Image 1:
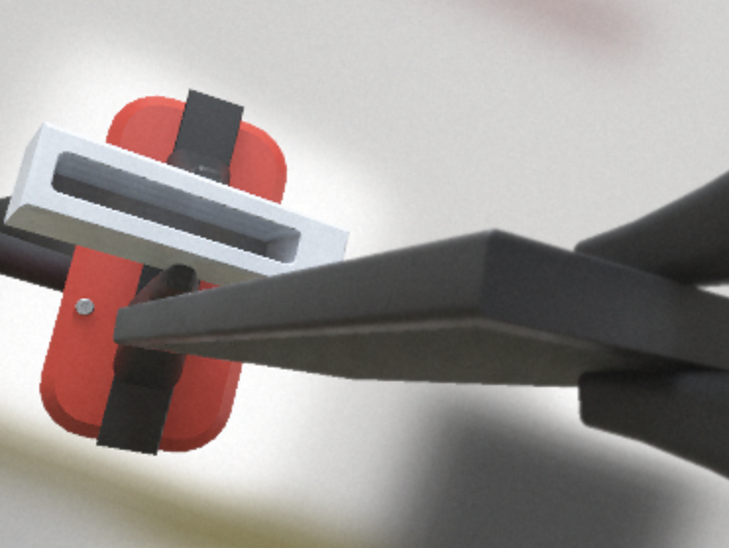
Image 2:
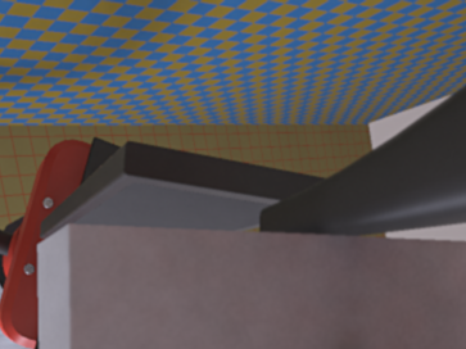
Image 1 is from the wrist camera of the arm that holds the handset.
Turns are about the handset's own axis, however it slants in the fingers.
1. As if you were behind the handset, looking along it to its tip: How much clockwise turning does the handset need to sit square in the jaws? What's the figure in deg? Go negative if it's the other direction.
-11

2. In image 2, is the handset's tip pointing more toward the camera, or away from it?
Toward
